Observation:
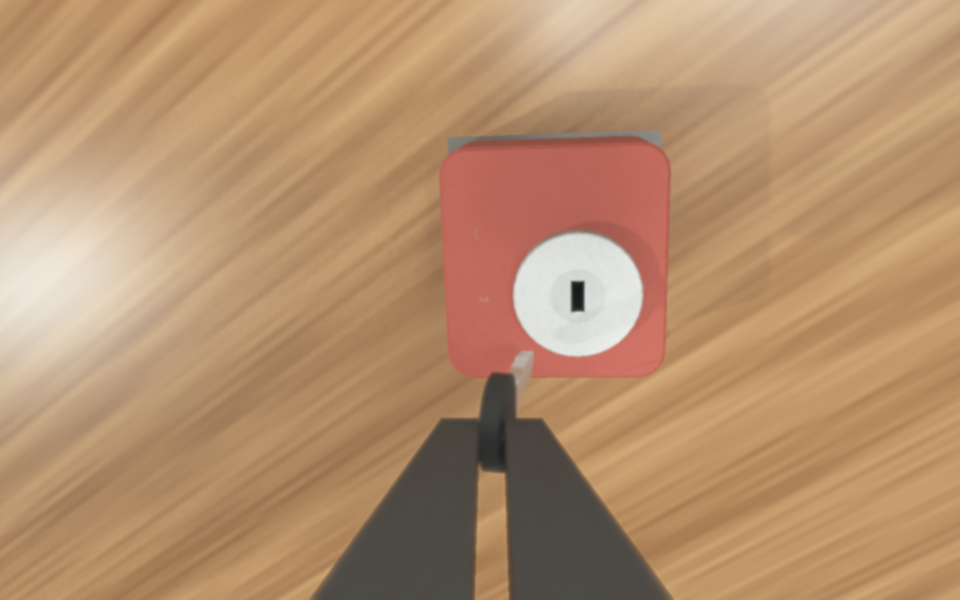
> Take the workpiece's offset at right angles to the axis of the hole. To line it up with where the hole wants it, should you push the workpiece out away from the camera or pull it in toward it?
Pull in
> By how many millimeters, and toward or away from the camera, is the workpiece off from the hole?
12.1 mm away from the camera.
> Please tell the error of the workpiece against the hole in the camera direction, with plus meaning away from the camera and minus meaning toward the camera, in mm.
+12.1 mm
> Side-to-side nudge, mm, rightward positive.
11.6 mm
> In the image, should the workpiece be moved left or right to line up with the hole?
Right
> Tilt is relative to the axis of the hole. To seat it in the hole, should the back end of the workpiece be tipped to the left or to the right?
right
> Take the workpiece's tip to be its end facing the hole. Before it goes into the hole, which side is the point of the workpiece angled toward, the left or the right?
It's angled toward the right.
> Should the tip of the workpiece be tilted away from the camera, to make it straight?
Yes
